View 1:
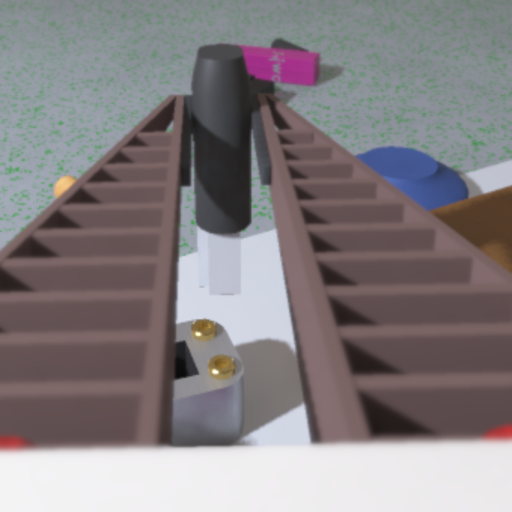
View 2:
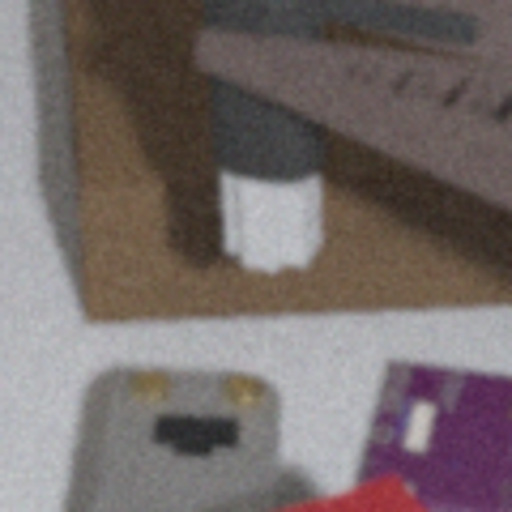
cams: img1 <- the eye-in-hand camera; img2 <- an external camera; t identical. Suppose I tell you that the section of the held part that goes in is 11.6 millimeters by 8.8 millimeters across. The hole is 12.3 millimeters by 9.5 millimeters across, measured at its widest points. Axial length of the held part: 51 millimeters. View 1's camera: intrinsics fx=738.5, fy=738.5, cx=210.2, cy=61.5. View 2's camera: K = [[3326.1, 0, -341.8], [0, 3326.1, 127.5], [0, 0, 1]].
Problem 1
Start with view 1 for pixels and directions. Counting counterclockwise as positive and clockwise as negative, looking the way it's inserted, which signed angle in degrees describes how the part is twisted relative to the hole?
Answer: -17°
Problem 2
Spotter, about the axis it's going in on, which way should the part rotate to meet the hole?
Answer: Counterclockwise
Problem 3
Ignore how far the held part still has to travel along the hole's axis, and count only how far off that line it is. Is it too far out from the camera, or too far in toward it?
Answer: Too far in toward the camera, 8.0 mm.
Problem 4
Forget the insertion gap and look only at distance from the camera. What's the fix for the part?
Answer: Move it away from the camera.
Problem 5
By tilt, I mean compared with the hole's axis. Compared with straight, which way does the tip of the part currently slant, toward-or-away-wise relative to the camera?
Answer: Toward the camera
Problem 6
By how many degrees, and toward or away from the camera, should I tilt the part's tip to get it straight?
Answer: 2 degrees, away from the camera.
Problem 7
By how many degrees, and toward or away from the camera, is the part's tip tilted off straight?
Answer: 2 degrees, toward the camera.
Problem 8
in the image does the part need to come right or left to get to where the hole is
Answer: left
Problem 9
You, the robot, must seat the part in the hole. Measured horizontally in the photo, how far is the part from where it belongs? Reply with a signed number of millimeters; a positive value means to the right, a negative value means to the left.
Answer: +10.9 mm
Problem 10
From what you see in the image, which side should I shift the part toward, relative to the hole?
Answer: The left
